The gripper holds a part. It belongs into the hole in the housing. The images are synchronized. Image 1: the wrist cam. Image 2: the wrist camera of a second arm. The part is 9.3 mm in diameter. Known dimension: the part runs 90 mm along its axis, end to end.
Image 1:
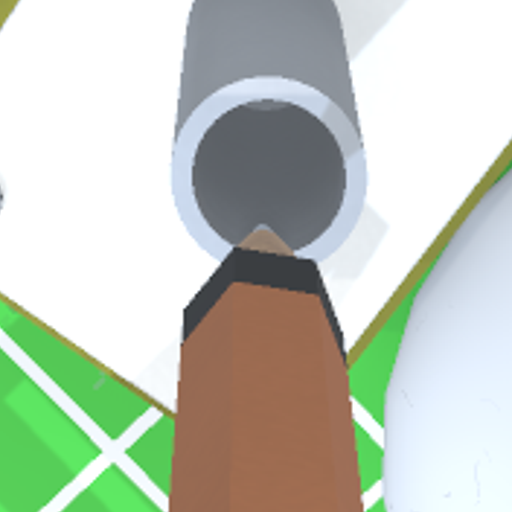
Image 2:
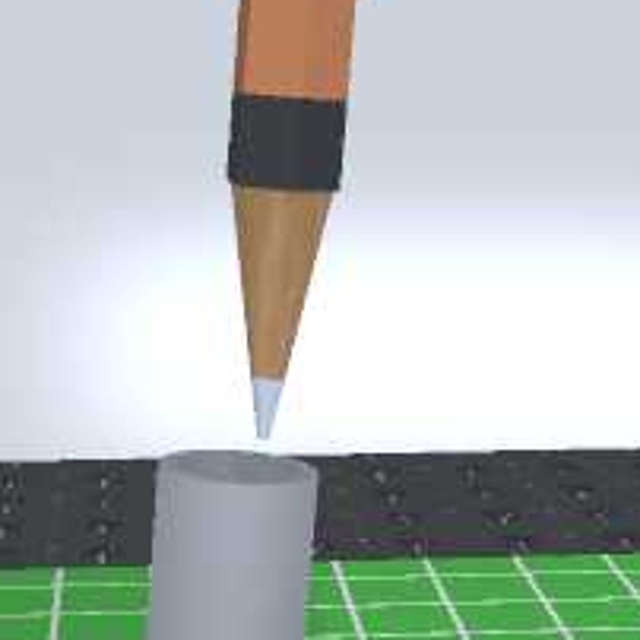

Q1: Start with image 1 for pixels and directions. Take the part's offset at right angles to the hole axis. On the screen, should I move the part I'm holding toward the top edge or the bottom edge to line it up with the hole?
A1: top
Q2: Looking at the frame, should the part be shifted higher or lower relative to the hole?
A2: Higher
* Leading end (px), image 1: (262, 231)
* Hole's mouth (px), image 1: (269, 178)
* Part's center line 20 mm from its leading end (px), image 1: (264, 323)
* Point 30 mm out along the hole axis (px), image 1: (273, 313)
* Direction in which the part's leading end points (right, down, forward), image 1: [-0.05, -0.50, 0.87]
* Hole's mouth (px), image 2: (238, 466)
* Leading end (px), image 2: (263, 438)
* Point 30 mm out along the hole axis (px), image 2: (267, 87)
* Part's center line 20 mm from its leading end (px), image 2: (282, 183)
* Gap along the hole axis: 2.8 mm
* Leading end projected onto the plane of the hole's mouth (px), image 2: (260, 473)
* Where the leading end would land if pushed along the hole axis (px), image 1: (261, 219)
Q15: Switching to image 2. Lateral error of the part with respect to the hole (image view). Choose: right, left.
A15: Right
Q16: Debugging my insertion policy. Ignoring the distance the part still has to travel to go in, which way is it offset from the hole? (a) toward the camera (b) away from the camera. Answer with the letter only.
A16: a
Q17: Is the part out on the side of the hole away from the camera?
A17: No
